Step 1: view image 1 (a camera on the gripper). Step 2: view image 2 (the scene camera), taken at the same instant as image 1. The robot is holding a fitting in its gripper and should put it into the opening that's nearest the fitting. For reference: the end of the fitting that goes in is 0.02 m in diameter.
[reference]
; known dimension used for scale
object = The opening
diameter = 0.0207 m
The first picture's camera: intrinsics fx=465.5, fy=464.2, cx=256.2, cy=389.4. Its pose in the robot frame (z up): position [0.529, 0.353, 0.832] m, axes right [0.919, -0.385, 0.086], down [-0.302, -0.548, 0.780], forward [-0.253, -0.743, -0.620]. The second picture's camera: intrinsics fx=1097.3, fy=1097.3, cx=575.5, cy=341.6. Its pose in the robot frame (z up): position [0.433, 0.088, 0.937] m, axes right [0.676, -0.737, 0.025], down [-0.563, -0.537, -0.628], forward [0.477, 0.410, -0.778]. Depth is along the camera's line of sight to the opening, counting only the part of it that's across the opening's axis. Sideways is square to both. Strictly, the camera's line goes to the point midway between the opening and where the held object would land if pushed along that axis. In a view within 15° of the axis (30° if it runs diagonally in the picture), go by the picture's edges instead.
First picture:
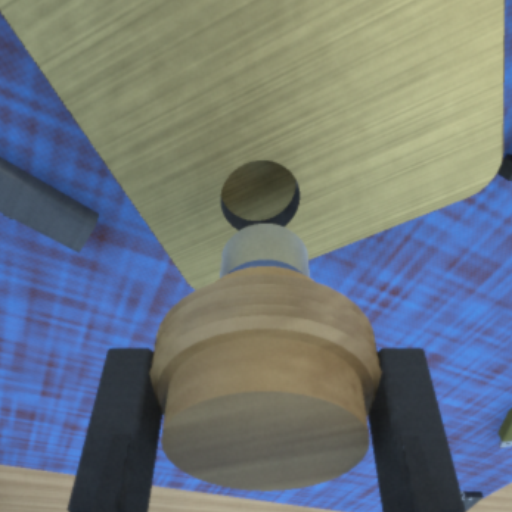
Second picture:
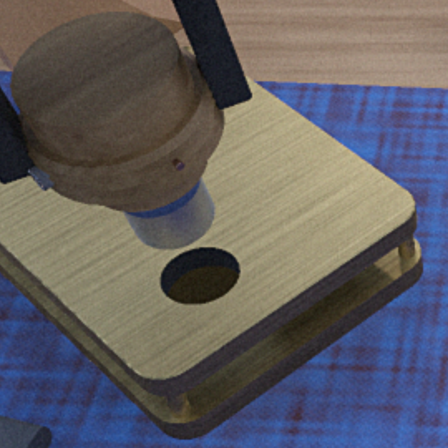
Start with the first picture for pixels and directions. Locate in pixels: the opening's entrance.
(260, 200)
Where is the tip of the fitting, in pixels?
(264, 259)
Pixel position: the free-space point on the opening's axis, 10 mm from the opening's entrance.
(264, 221)
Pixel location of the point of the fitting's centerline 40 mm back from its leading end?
(265, 402)
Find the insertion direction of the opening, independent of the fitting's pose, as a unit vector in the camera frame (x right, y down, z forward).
[-0.09, -0.78, 0.62]
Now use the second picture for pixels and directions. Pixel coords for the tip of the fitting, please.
(175, 219)
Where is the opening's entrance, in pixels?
(200, 275)
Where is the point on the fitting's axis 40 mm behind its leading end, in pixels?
(112, 100)
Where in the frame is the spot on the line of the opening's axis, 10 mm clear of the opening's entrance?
(190, 248)
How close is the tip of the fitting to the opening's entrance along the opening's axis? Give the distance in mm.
22.5 mm
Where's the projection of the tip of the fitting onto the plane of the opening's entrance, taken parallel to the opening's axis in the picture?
(197, 280)
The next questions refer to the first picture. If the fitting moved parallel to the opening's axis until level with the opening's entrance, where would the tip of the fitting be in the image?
(256, 207)
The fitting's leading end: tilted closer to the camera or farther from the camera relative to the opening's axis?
closer
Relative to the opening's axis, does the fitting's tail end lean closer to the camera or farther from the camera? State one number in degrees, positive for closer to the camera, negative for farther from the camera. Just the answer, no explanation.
-2
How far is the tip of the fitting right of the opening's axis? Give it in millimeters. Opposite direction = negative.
-1.3
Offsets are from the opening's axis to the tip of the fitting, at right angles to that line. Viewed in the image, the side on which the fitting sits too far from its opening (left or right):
Left
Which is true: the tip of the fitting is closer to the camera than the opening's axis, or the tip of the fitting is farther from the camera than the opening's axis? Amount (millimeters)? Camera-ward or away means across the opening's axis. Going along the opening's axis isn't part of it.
farther, 1.6 mm
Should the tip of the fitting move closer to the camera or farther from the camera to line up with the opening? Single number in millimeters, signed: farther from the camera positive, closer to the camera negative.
-1.6
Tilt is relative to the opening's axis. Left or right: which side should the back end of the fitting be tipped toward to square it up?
Right
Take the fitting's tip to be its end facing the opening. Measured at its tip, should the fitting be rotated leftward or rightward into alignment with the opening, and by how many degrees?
Leftward, 6°
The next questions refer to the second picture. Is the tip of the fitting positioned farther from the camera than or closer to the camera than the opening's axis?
closer
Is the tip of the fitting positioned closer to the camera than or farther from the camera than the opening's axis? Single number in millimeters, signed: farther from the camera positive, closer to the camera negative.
-1.8
